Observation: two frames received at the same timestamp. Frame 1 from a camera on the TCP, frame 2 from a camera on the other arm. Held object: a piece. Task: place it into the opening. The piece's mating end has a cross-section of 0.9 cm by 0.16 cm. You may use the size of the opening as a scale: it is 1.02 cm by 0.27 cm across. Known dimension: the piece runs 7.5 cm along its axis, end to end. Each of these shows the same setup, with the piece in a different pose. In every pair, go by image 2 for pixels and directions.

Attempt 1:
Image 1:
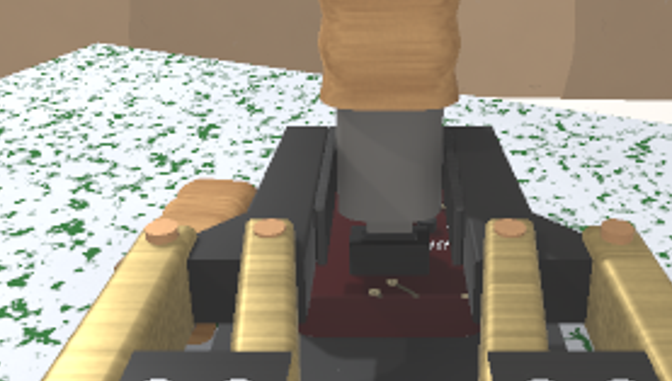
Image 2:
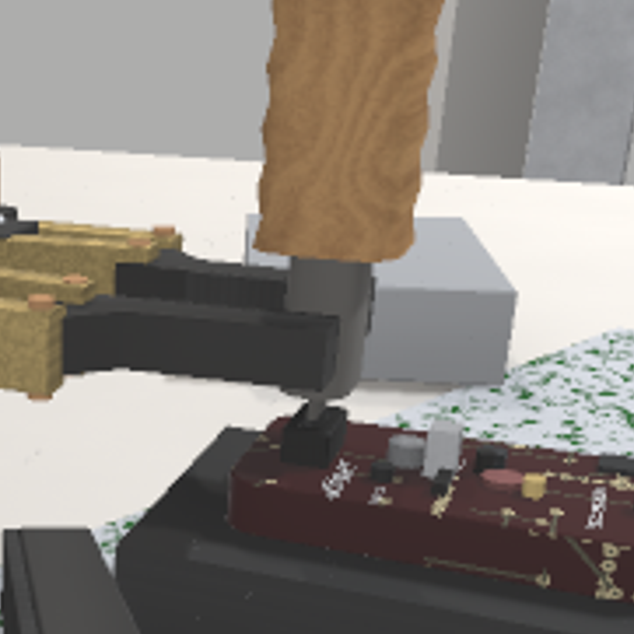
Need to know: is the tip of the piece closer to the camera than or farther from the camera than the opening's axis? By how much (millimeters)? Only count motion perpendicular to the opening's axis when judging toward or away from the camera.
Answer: 0 mm
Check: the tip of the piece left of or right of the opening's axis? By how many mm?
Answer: 0 mm
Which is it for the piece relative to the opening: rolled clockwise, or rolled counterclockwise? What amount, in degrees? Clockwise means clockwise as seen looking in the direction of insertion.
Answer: 0°
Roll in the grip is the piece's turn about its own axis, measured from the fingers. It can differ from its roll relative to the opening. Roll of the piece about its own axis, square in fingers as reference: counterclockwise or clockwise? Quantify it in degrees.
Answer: 0°
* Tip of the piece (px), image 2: (316, 412)
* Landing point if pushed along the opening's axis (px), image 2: (316, 417)

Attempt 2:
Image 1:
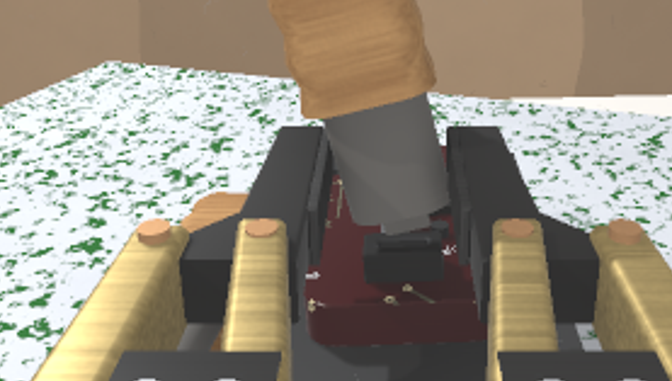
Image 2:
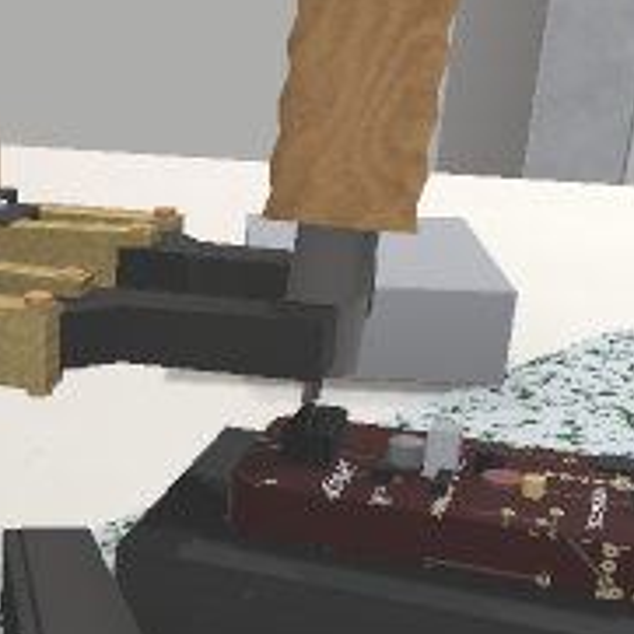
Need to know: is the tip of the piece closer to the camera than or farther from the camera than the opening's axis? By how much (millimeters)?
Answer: 1 mm closer
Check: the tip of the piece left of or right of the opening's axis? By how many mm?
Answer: 1 mm left
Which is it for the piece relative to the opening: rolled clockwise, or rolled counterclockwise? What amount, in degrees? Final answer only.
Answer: 0°
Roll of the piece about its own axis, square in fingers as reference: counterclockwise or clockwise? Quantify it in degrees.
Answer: 0°
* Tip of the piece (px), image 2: (310, 400)
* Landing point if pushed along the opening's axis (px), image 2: (308, 418)

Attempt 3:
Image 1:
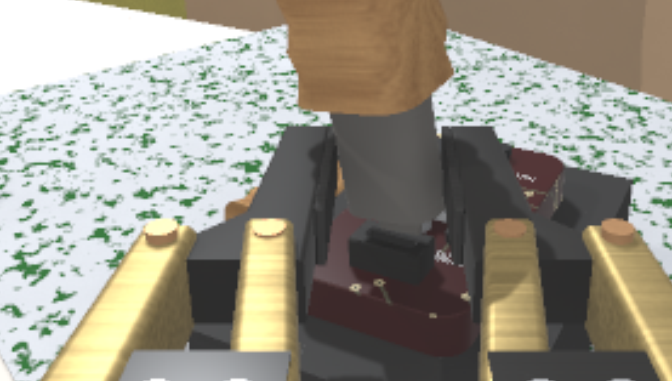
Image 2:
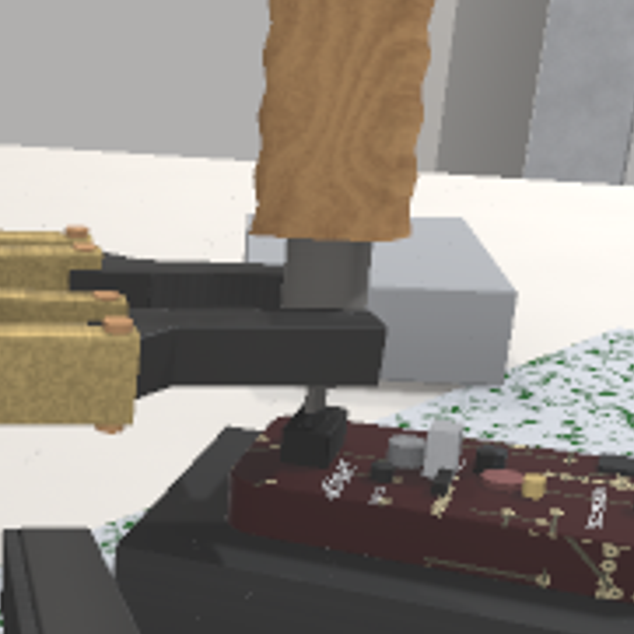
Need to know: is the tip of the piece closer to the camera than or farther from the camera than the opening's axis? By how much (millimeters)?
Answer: 2 mm closer
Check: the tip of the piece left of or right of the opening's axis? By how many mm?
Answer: 0 mm
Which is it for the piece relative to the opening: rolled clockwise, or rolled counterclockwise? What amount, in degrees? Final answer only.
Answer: 2° clockwise
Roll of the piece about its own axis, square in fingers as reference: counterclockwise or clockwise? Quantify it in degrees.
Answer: 30° clockwise
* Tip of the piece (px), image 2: (315, 409)
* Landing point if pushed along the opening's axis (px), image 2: (313, 421)

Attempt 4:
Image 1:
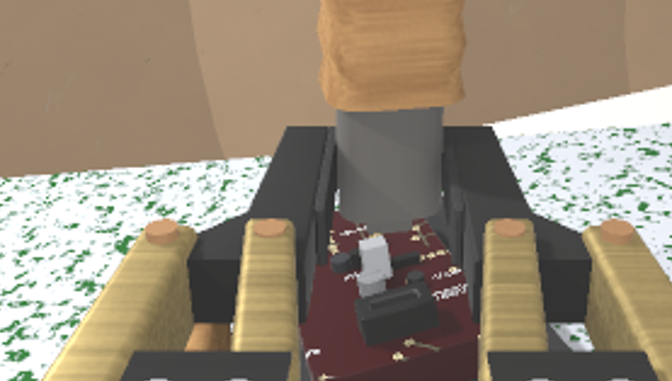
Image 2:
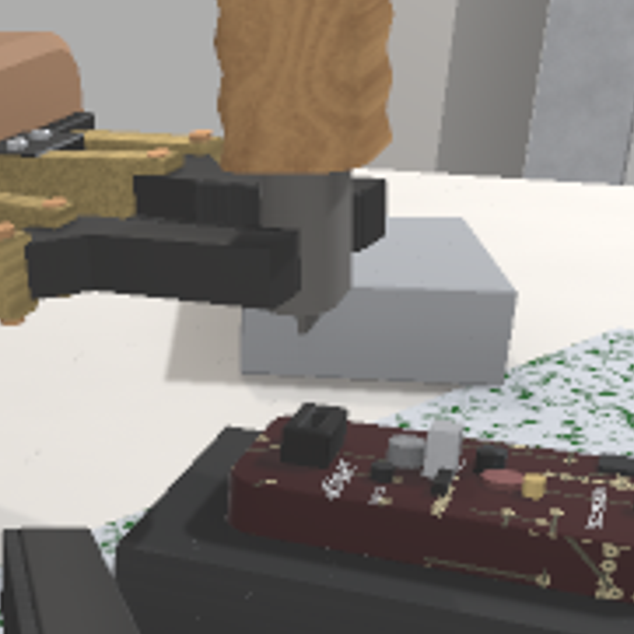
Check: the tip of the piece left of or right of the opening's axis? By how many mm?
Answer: 3 mm left
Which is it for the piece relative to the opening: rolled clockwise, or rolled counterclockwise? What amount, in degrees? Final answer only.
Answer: 3° clockwise
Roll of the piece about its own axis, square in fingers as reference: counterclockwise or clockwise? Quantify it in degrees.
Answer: 12° counterclockwise
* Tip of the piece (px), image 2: (309, 325)
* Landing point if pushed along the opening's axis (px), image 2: (300, 416)

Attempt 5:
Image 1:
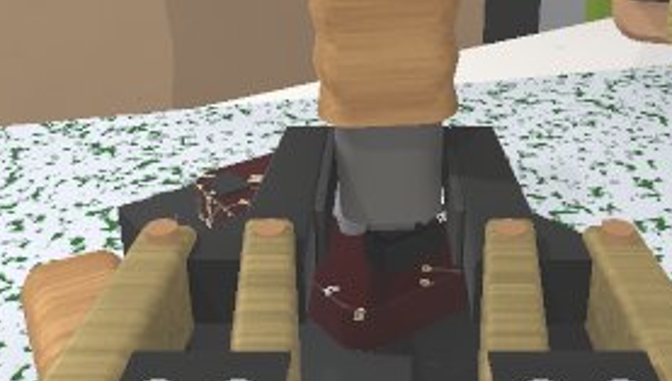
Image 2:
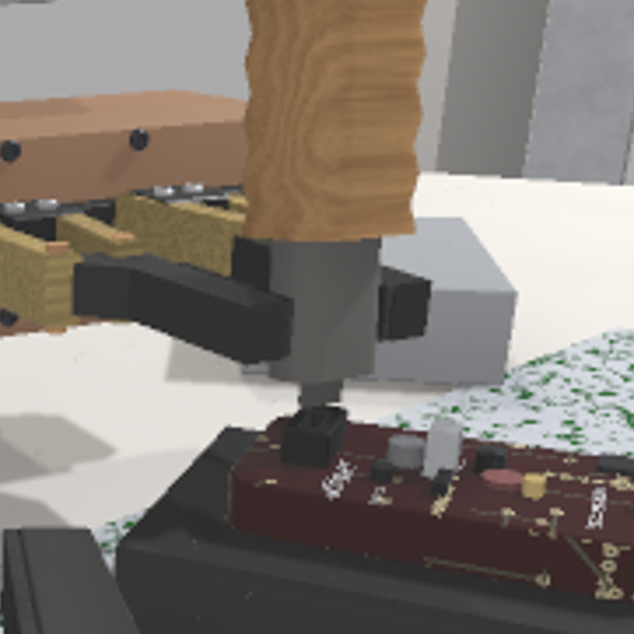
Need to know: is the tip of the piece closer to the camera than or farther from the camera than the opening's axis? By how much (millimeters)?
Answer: 3 mm farther
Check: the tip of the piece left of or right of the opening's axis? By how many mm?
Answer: 0 mm
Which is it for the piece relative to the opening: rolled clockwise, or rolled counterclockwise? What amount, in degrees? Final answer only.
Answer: 36° clockwise
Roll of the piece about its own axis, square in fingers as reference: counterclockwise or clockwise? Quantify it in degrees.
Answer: 2° counterclockwise
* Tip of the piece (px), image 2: (320, 404)
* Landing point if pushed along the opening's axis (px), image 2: (319, 411)

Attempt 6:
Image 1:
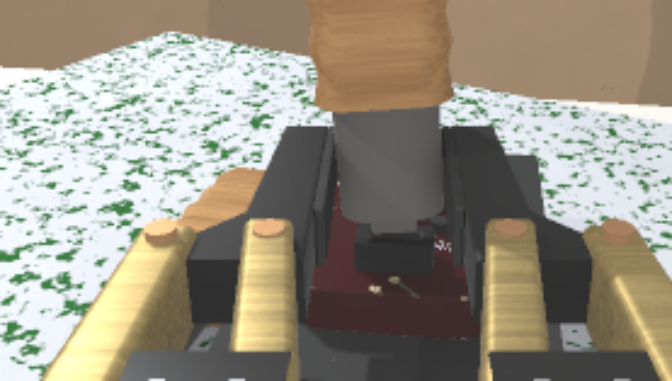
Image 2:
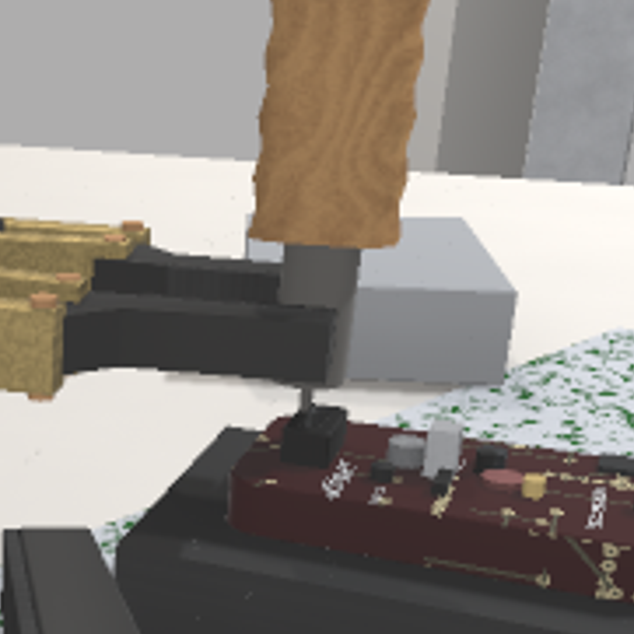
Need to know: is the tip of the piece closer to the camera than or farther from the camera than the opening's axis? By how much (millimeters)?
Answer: 0 mm
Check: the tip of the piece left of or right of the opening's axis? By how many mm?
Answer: 2 mm left
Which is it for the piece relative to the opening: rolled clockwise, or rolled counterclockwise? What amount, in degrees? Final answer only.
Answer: 7° counterclockwise
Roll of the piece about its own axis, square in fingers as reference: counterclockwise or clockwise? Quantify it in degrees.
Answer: 0°
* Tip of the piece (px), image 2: (305, 406)
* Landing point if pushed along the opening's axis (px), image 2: (304, 415)
